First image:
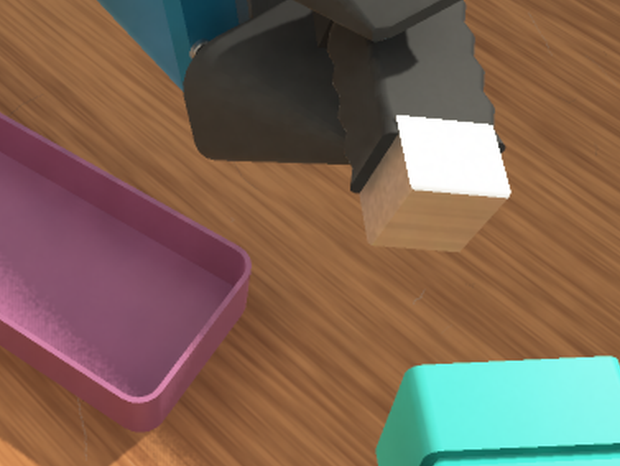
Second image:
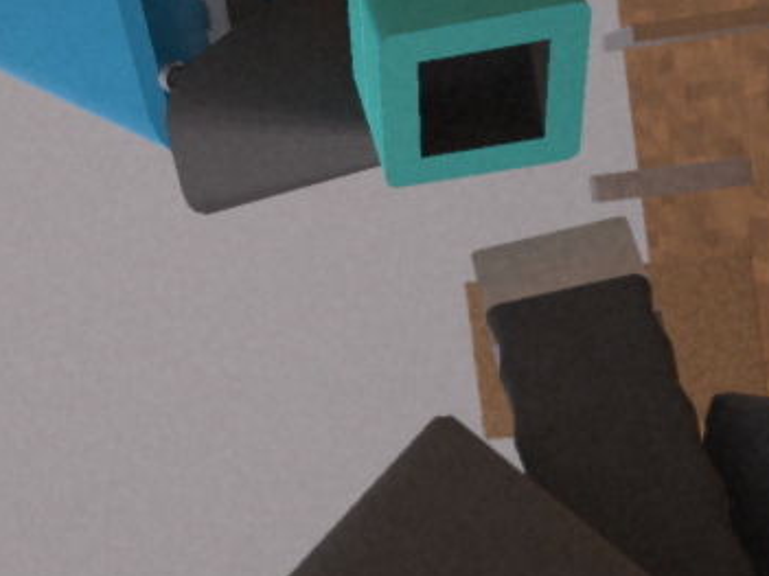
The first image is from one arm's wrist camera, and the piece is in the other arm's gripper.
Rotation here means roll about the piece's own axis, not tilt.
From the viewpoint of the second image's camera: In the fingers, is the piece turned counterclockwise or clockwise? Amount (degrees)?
22 degrees counterclockwise
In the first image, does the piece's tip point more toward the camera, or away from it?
Toward
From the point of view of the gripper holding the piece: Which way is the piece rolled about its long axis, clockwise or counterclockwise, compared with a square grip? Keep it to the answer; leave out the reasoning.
Counterclockwise
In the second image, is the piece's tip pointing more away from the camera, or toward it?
Away
